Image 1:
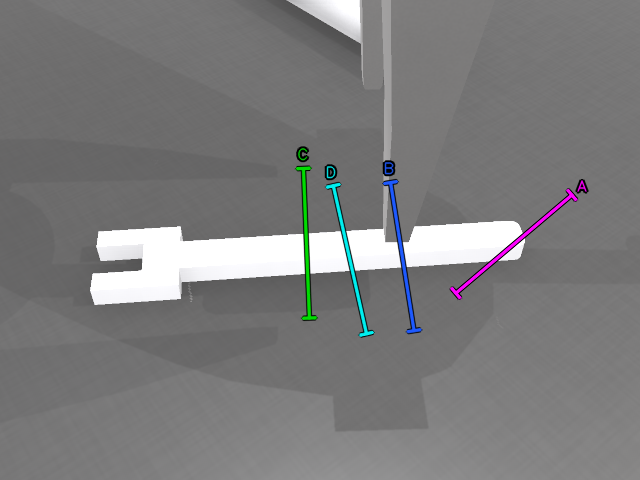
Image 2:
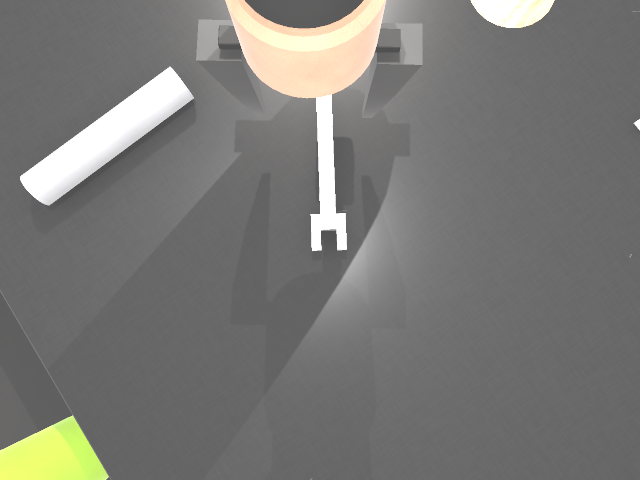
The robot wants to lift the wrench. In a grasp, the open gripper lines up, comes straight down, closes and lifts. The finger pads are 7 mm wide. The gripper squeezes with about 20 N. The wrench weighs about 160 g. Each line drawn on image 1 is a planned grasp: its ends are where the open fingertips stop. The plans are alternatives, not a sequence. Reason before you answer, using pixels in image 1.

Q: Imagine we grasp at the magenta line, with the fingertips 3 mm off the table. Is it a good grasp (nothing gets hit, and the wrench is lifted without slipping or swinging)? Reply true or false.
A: Open fingertips: [455, 293] and [571, 195]
Way in: clear.
The fingers overlap it by 5 mm from their tips.
They meet a corner or a slope.
That's too steep for friction to hold.
Answer: false

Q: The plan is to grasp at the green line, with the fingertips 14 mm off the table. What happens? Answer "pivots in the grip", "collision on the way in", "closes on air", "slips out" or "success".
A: Open fingertips: [303, 168] and [309, 318]
Way in: clear.
Between the pads: nothing. They close 6 mm short of it.
Answer: closes on air
